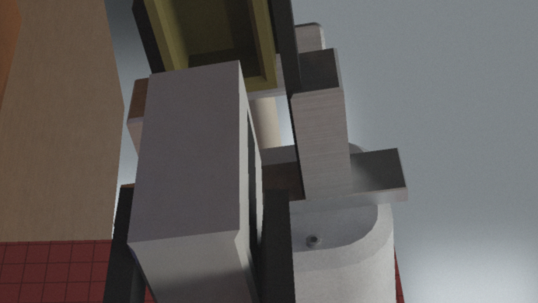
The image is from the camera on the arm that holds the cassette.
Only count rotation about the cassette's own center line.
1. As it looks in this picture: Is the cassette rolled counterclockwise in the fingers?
Yes
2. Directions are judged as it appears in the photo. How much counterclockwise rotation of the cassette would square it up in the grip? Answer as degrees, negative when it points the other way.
-12
